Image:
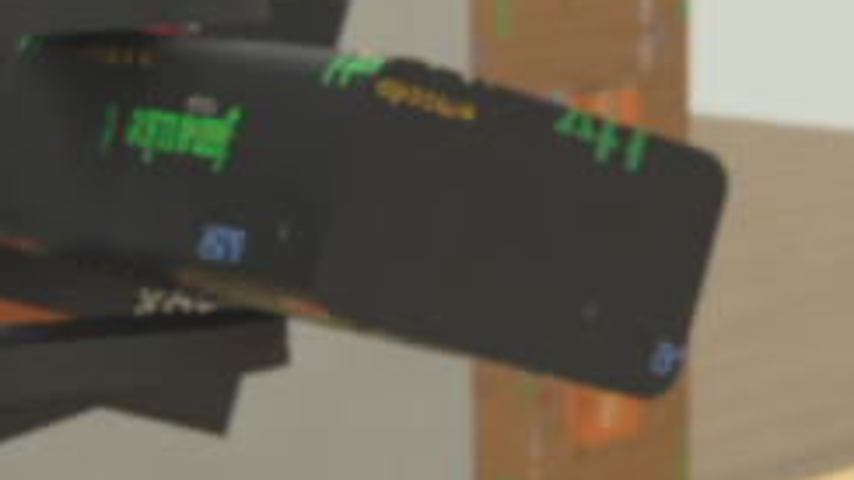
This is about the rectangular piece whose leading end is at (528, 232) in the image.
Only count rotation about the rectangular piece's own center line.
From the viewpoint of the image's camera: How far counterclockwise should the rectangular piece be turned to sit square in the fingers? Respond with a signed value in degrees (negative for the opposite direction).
20
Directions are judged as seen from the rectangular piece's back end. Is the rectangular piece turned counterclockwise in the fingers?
yes
